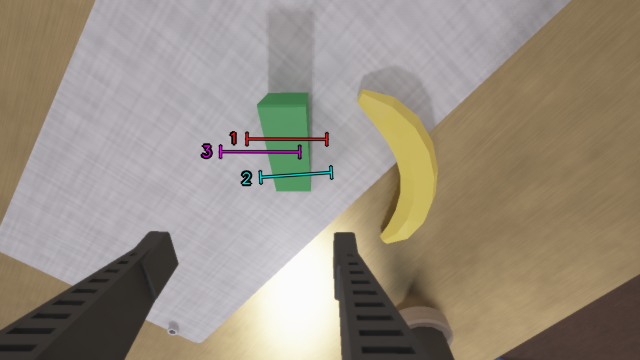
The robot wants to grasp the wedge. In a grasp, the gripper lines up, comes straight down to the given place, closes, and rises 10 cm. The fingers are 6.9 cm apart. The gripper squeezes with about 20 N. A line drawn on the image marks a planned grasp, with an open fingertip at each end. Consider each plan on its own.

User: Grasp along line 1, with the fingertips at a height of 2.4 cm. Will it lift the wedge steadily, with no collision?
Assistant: Yes.

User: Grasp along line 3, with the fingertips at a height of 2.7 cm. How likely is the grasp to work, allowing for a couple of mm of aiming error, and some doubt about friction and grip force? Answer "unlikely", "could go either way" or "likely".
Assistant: unlikely
